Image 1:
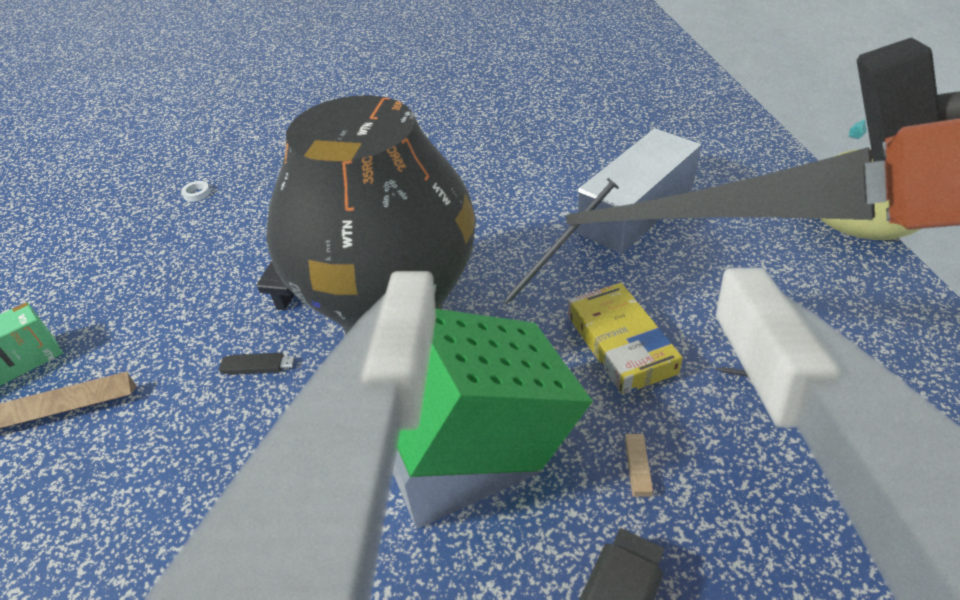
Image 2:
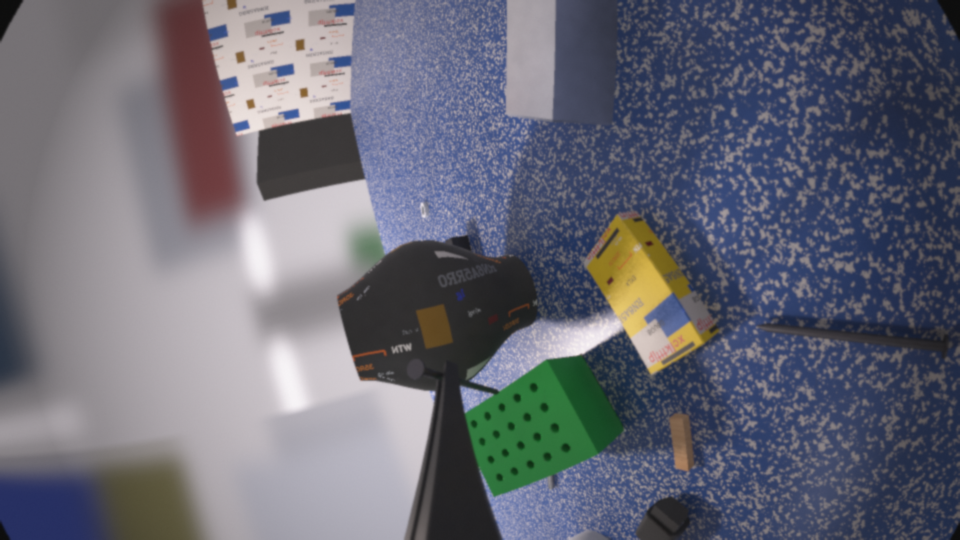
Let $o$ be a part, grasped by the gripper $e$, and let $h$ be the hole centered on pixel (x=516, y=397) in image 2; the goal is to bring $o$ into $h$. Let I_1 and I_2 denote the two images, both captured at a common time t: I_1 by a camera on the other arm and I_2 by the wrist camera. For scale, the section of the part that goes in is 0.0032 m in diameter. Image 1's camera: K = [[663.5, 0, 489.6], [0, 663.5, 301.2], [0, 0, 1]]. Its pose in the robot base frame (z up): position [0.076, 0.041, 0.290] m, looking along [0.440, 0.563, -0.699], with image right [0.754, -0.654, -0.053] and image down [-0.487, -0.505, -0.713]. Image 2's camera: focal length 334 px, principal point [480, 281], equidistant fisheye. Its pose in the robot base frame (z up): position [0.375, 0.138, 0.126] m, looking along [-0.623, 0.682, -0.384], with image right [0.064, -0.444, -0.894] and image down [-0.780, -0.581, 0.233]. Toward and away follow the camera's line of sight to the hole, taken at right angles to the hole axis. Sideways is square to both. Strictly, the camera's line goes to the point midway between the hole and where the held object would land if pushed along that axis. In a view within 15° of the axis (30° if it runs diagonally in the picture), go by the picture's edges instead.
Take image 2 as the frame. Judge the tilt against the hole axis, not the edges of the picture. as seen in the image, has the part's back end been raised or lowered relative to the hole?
it's been raised.
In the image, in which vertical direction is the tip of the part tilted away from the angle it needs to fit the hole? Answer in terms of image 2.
Down
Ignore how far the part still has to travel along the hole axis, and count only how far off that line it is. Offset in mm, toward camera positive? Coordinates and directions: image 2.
-3.7 mm
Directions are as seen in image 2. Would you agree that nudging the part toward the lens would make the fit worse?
No
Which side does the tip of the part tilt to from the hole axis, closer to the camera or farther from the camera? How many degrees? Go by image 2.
17 degrees farther
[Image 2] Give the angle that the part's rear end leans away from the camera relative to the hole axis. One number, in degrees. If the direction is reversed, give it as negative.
-17
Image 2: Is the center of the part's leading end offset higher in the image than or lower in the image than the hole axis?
higher
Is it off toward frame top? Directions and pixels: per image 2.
Yes
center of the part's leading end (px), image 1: [503, 304]
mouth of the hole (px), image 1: [502, 328]
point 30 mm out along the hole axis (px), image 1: [532, 279]
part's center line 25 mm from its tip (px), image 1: [538, 266]
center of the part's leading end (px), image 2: [499, 392]
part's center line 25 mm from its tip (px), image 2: [479, 387]
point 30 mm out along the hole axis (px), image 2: [482, 406]
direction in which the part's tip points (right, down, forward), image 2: [0.42, 0.39, 0.82]
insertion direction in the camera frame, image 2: [0.64, 0.14, 0.76]
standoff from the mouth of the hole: 9.9 mm
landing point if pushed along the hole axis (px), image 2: [509, 390]
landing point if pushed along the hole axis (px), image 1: [494, 320]
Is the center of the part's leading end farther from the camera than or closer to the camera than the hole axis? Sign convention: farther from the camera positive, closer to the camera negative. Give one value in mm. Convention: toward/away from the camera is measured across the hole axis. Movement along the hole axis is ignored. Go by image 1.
2.7
